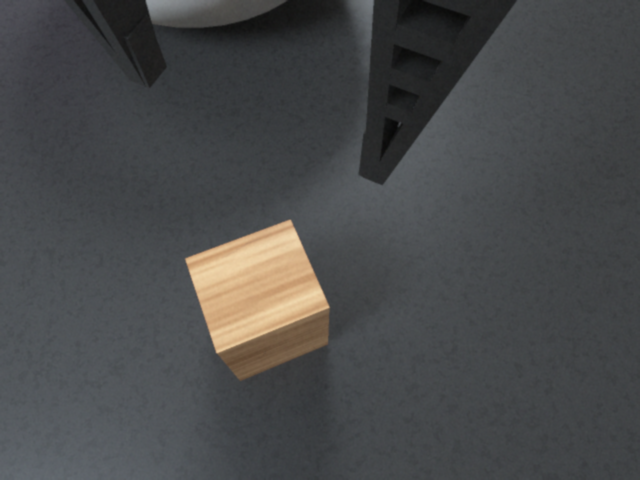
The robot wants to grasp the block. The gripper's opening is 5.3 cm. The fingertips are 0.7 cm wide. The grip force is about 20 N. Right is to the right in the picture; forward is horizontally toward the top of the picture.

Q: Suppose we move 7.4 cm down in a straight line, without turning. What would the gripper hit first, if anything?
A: Nothing
